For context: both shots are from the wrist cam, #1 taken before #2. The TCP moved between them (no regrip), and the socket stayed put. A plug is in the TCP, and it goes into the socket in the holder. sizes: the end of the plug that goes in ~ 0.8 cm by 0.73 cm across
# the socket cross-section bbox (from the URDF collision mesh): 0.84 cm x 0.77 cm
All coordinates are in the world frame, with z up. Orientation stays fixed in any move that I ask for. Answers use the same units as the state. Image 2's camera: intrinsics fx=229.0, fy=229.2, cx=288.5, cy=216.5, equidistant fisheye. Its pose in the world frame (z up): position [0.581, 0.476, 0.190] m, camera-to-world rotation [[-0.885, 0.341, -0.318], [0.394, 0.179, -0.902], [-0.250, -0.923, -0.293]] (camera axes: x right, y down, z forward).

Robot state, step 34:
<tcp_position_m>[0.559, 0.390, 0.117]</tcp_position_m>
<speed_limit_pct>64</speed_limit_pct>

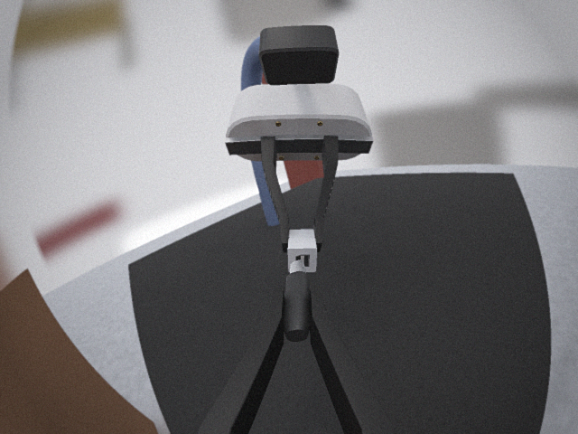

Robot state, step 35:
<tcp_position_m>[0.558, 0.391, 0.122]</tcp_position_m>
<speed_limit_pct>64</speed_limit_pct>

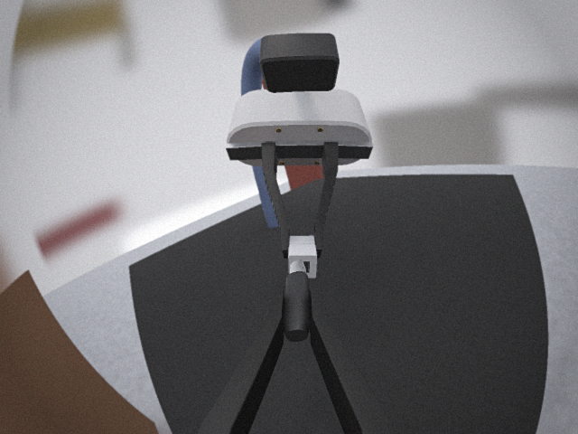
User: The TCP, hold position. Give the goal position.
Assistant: [0.558, 0.391, 0.122]

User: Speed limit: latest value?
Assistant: 64%

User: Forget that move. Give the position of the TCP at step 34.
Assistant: [0.559, 0.390, 0.117]
